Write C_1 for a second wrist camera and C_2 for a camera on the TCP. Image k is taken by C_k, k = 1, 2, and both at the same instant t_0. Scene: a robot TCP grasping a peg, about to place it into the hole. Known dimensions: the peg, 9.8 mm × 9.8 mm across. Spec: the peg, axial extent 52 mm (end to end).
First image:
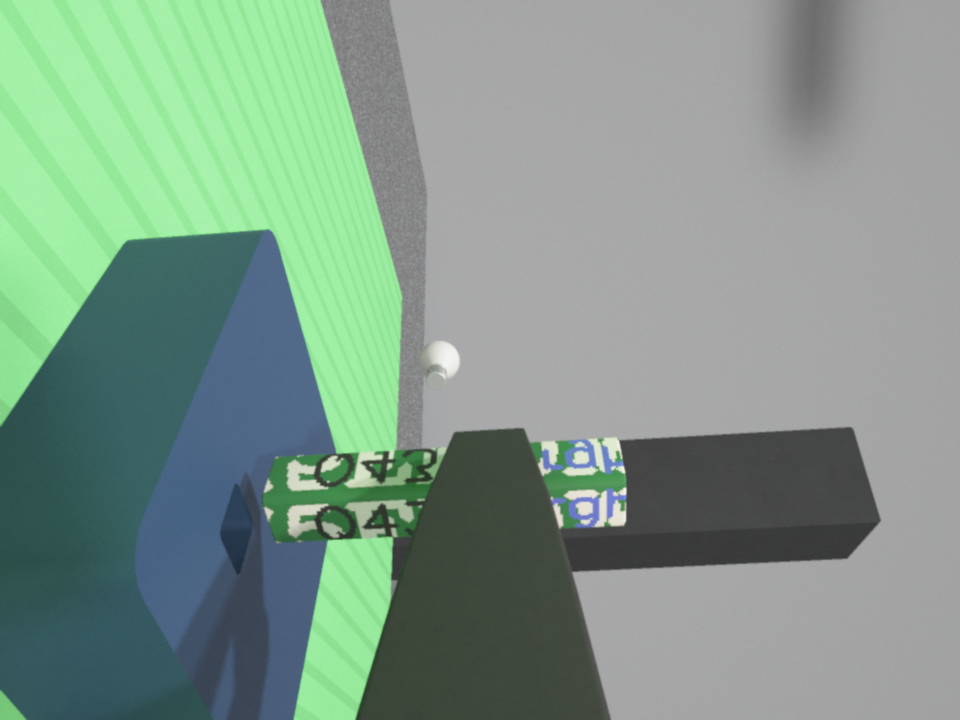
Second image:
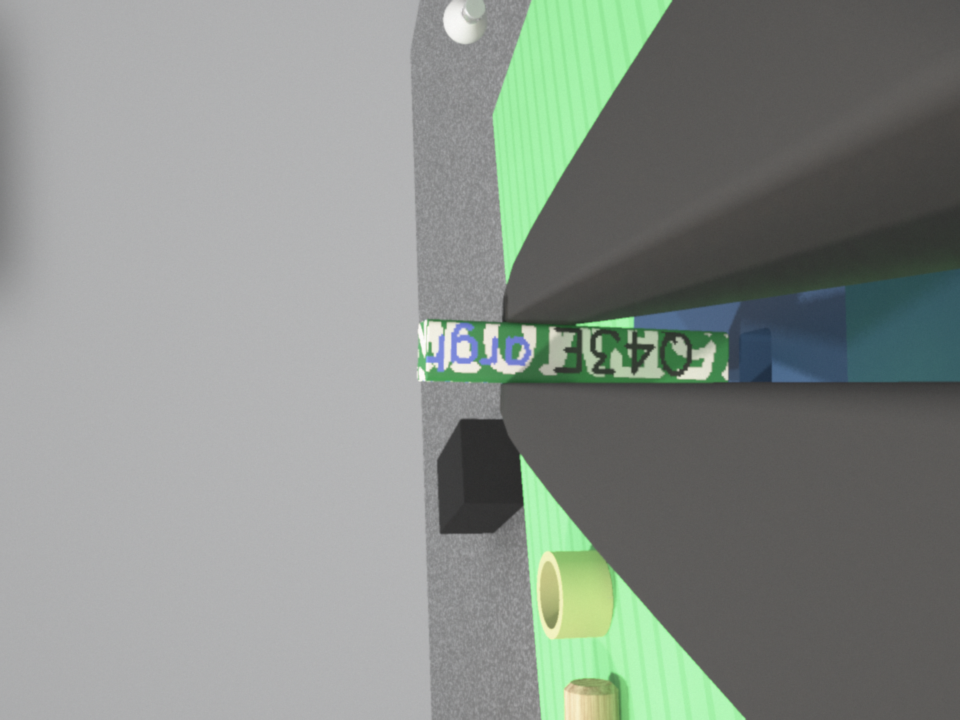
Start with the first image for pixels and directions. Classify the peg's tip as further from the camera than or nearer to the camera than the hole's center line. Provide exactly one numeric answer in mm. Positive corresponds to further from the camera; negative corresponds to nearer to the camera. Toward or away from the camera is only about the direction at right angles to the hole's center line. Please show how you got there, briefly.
The first image: leading end at [275, 499], hole at [237, 528]
The second image: leading end at [714, 360], hole at [754, 359]
Let g be the gap along the axis, d the offset away from the first image's camera, and s the offset downward in the first image
s ≈ -3.9 mm
In the first image it looks 5.5 mm out along the axis: 0.94 g + 0.35 d + 0.01 s = 5.5
In the second image it looks 0.5 mm across the axis (down is positive): -0.68 d - 0.74 s = 0.5
Solving: g = 4.6 mm, d = 3.5 mm
Answer: 3.5
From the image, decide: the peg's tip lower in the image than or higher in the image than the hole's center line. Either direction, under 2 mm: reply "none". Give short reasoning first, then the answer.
Leading end at [275, 499], hole at [237, 528]
Gap along the axis ≈ 4.5 mm
Pushed straight in, it lands at [246, 501]
Its miss has a component of 26.9 px toward the top of the picture
Scale that way ≈ 6.85 px/mm
Offset = 26.9 / 6.85 = 3.9 mm
Answer: higher
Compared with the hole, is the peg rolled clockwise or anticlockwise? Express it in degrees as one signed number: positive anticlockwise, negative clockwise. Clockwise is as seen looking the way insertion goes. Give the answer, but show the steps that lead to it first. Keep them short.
Across its leading end, its midline runs from [267, 475] to [282, 522]
Matched to the hole, that would run from [267, 477] to [283, 520]
So it's rolled about 4° clockwise
Answer: -4
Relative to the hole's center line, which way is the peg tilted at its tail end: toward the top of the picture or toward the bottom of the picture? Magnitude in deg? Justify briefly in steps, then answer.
Leading end at [275, 499]
50 mm back along its center line: [609, 481]
If it were straight, that would be at [609, 481]
The difference has a component of 0.0 px toward the bottom of the picture
At about 6.89 px/mm, that's 0.0 / 6.89 = 0.0 mm
Its tail end leans asin(0.0 / 50) = 0° that way
Answer: 0°
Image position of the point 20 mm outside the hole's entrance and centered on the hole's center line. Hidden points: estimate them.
[372, 521]
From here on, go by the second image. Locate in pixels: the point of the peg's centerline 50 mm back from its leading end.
[432, 351]
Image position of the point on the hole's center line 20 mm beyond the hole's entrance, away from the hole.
[645, 355]
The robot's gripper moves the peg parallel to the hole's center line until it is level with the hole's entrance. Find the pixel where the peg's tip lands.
[738, 361]
